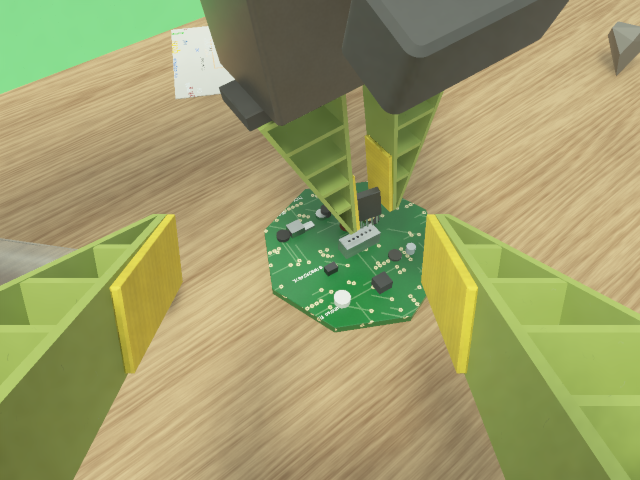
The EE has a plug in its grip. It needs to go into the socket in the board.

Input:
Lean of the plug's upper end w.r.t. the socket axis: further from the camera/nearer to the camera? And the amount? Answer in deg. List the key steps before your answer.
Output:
If it were straight, the plug would be seen about 40° from end-on
It's seen about 38° from end-on
Its upper end leans 40 - 38 = 2° nearer to the camera, so its tip points further from the camera
=> nearer, 2°
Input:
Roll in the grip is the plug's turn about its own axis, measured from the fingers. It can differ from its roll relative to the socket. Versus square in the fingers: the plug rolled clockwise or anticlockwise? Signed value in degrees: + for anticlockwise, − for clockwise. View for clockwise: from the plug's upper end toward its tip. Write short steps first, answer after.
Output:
Across its tip, its midline runs from (352, 231) to (377, 222)
Square in the fingers, that would run from (353, 233) to (376, 220)
So it's rolled about 13° clockwise
=> -13
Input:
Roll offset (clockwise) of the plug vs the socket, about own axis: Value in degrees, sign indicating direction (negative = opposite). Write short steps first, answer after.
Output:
Across its tip, its midline runs from (352, 231) to (377, 222)
Matched to the socket, that would run from (353, 233) to (376, 220)
So it's rolled about 14° clockwise
=> +14
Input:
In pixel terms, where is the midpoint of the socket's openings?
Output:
(359, 235)
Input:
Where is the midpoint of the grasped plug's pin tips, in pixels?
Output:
(365, 227)
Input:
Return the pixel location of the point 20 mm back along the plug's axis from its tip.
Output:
(362, 200)
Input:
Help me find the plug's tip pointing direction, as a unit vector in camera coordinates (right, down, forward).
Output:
[0.12, 0.59, 0.80]
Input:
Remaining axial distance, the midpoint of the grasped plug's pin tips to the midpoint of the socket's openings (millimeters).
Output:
7.8 mm
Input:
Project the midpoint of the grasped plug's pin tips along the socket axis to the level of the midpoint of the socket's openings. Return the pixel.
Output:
(363, 236)
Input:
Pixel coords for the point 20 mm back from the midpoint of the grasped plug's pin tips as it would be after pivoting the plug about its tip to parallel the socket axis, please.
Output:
(368, 199)
